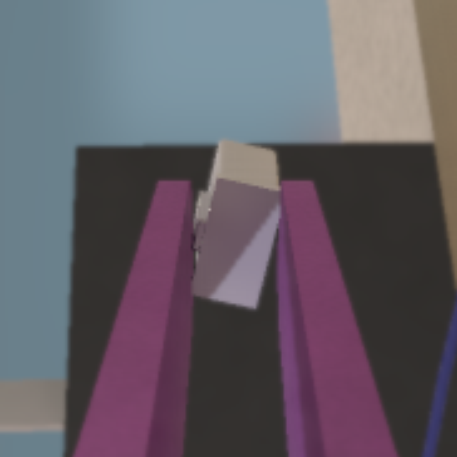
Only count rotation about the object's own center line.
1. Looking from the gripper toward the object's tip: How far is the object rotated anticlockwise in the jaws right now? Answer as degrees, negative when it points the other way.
-13
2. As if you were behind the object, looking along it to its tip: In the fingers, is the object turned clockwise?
Yes
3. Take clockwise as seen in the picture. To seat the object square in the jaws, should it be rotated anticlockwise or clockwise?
Anticlockwise
